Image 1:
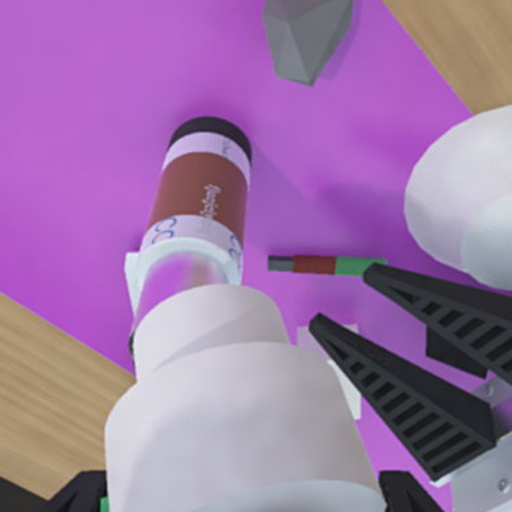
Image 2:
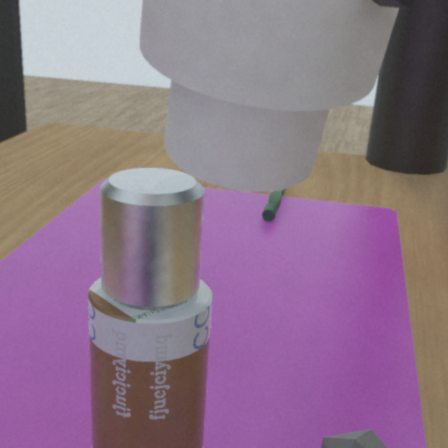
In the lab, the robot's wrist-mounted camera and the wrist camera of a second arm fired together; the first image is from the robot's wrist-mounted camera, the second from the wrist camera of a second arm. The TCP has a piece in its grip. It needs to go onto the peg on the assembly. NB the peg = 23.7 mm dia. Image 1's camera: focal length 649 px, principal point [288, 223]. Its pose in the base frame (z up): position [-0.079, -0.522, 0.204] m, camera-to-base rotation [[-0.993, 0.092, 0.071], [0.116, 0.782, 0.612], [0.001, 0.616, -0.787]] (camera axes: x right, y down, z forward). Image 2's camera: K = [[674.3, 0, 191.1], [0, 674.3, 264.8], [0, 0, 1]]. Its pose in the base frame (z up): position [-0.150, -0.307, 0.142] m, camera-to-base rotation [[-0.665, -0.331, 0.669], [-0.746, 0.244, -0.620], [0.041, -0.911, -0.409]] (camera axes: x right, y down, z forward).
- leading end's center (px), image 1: [209, 335]
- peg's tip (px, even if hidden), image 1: [174, 356]
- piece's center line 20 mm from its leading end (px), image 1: [225, 410]
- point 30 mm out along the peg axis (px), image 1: [155, 464]
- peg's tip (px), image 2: [152, 180]
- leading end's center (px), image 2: [239, 151]
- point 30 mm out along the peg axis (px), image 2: [155, 41]
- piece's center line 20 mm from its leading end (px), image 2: [255, 65]
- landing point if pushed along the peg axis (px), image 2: [236, 183]
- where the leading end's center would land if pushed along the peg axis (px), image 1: [212, 311]
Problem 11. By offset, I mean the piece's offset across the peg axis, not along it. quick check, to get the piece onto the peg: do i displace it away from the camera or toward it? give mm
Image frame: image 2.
toward the camera, 0.7 mm
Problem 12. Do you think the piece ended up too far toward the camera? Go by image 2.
No
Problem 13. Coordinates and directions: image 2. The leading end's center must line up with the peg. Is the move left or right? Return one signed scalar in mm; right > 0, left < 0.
-19.1
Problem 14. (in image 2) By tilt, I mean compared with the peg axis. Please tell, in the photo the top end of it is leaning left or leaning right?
right
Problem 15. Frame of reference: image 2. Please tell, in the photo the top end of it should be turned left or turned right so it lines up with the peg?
left
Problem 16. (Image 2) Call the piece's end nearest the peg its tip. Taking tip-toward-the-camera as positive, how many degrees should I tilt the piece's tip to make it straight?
14 degrees
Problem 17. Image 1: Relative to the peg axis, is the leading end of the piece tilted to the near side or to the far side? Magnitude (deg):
near side, 1 degree
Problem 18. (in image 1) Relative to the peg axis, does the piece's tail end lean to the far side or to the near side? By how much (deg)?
far side, 1 degree
